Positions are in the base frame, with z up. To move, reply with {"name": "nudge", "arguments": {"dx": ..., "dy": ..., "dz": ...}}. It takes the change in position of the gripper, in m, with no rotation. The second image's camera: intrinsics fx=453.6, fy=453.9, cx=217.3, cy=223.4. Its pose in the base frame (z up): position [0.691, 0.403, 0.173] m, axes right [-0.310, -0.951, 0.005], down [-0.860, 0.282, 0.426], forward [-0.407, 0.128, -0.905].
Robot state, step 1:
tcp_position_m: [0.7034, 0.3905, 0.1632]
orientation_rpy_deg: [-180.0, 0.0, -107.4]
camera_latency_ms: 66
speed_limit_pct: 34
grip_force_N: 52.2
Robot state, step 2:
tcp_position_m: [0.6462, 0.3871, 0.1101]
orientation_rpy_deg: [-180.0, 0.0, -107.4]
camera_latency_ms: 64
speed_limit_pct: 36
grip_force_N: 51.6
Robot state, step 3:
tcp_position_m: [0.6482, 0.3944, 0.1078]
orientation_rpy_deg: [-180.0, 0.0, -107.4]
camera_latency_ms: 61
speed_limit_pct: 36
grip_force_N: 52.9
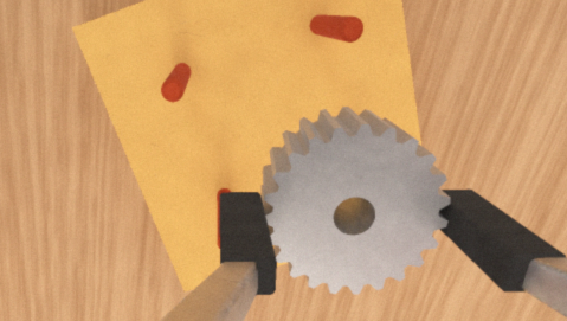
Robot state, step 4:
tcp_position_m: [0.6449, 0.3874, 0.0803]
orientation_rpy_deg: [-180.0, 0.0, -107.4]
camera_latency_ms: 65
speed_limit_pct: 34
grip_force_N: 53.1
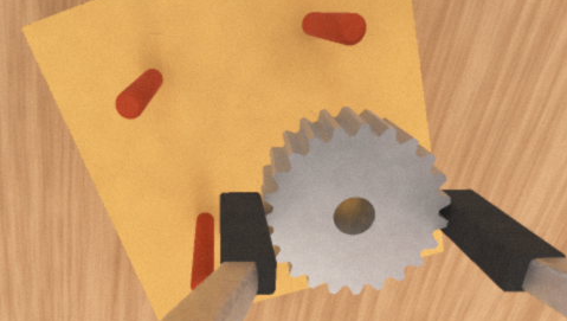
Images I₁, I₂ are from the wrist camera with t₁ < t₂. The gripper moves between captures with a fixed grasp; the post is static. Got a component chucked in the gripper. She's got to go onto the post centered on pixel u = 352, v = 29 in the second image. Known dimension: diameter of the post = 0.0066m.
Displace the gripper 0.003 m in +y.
{"name": "nudge", "arguments": {"dx": 0.0000, "dy": 0.0030, "dz": 0.0000}}

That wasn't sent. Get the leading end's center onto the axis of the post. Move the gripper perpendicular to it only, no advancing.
{"name": "nudge", "arguments": {"dx": 0.0332, "dy": -0.0106, "dz": 0.0000}}

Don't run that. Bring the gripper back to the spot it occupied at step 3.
{"name": "nudge", "arguments": {"dx": 0.0033, "dy": 0.0070, "dz": 0.0275}}

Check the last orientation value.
[-180.0, 0.0, -107.4]
